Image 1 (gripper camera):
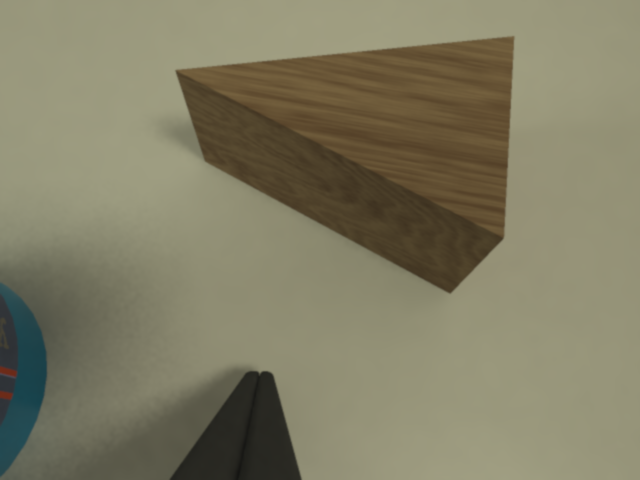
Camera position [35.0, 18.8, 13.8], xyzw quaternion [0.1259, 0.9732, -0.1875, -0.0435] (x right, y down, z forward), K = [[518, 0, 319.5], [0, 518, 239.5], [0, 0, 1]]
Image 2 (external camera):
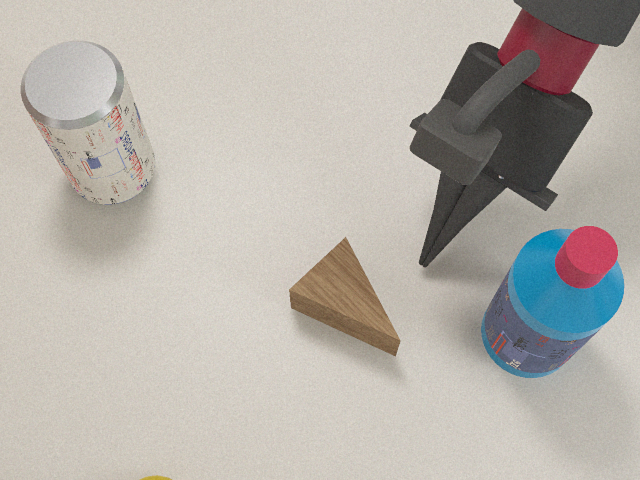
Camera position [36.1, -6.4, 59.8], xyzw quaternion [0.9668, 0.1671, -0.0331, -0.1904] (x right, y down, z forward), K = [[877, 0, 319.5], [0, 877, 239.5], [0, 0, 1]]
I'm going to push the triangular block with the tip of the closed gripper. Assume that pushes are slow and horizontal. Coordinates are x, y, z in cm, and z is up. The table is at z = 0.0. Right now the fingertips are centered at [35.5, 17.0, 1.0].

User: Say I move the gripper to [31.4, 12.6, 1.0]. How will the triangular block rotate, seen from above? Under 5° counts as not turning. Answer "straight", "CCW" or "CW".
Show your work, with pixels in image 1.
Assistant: The push goes from [259, 377] to [370, 183].
In image 1, it goes mostly up.
The center of mass is at [382, 156]. Projected to the push's height, it's at [377, 175].
The push's line passes through the center of mass.
Pushing up, through the center of mass, slides it with almost no turn.
Answer: straight
